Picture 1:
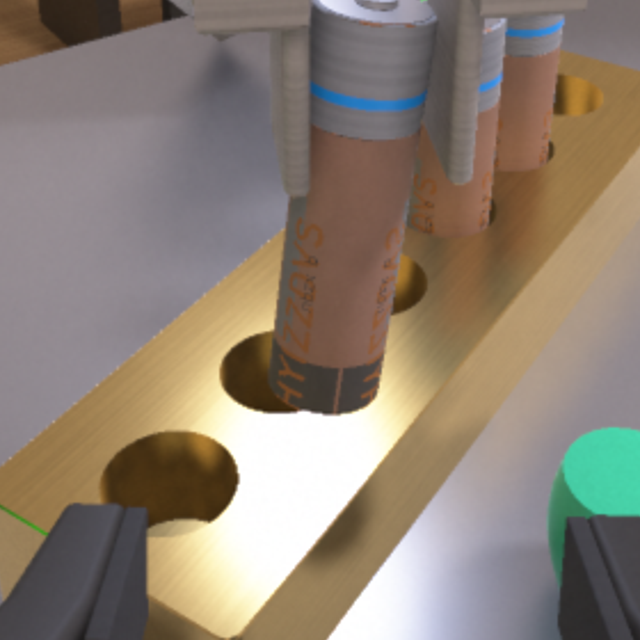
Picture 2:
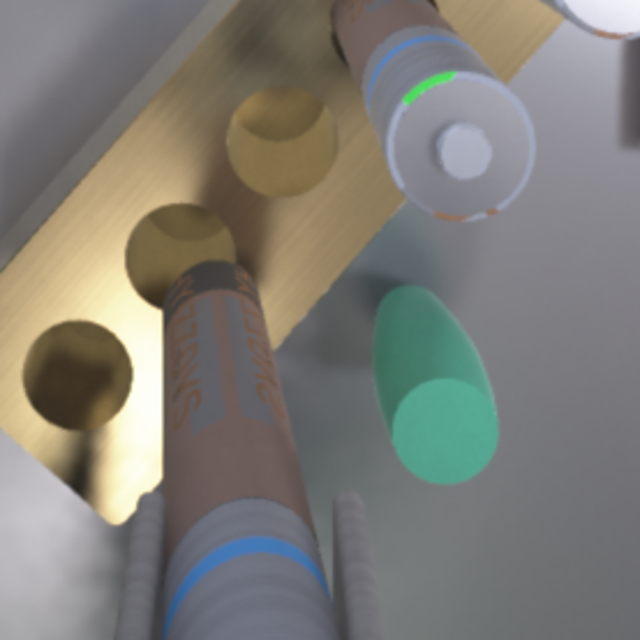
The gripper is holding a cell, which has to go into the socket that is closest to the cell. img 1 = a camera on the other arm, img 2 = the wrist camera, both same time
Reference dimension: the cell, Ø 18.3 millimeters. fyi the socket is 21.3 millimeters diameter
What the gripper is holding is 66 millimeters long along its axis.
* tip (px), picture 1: (323, 383)
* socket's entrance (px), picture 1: (281, 370)
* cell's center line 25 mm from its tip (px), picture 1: (341, 250)
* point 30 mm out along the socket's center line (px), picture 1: (278, 226)
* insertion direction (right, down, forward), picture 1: [-0.01, 0.86, 0.51]
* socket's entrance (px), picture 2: (180, 258)
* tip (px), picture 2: (211, 311)
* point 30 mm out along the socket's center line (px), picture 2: (158, 404)
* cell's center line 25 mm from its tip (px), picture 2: (224, 422)
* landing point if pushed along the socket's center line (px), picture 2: (212, 298)
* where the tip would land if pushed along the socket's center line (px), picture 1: (323, 397)
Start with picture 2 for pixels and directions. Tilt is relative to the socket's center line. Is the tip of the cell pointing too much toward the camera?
No
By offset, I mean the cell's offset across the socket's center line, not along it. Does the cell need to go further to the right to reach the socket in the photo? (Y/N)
N
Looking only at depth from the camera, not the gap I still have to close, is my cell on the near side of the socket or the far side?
It's on the far side.
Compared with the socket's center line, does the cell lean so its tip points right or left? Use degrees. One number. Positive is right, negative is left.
-7
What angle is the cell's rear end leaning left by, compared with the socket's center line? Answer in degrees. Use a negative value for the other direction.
-7
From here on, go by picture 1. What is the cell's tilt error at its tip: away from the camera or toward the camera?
The tip is off by 8° toward the camera.
